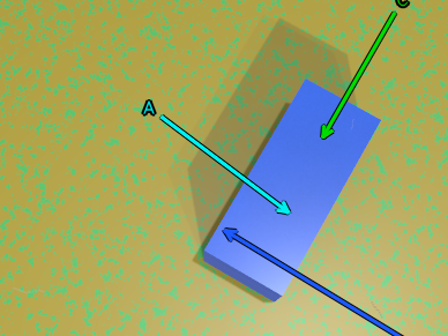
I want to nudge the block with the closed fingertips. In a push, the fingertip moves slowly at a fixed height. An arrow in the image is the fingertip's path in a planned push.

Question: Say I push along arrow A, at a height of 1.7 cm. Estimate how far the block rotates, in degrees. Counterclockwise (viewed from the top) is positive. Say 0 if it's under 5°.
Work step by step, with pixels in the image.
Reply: The push goes from [162, 117] to [288, 212].
In the image, it goes mostly right.
The center of mass is at [289, 192]. Projected to the push's height, it's at [292, 188].
The push's line passes below the center of mass.
Pushing right, below the center of mass, turns it counterclockwise.
Answer: 22
